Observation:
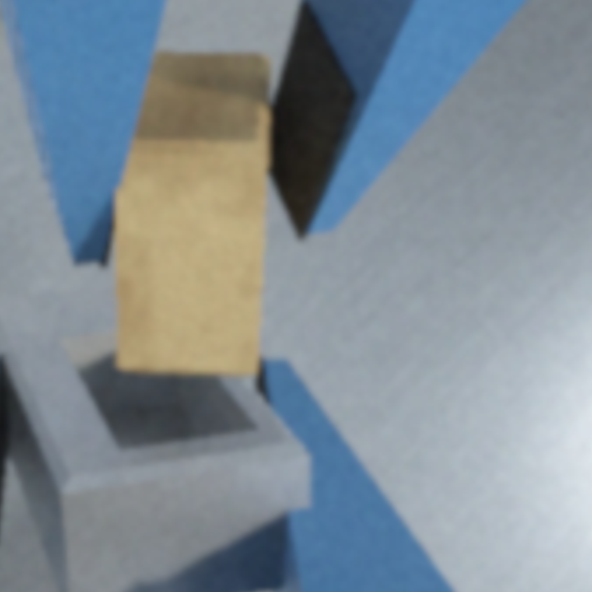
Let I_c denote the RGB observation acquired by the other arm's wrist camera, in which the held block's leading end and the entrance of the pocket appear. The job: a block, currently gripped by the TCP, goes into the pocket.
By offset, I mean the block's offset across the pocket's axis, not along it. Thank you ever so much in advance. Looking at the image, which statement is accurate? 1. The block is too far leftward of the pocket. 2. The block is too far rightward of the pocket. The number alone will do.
2
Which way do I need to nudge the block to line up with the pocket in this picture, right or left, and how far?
Left, 5 mm
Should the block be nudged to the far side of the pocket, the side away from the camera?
Yes
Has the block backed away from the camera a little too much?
No
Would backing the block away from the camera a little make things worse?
No
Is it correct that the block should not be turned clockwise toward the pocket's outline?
Yes
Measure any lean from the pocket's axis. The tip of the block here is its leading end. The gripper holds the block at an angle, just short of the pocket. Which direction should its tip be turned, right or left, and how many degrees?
Right, 3 degrees
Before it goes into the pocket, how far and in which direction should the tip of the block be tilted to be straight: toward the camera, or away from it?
5° toward the camera
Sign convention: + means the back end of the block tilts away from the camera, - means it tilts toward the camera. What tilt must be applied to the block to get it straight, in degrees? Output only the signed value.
+5
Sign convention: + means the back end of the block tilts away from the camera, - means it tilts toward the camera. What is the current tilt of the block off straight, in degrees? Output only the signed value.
-5
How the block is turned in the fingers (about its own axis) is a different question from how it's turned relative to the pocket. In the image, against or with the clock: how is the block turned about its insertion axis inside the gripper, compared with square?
with the clock
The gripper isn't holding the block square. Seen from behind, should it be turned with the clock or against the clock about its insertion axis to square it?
It should be turned against the clock.
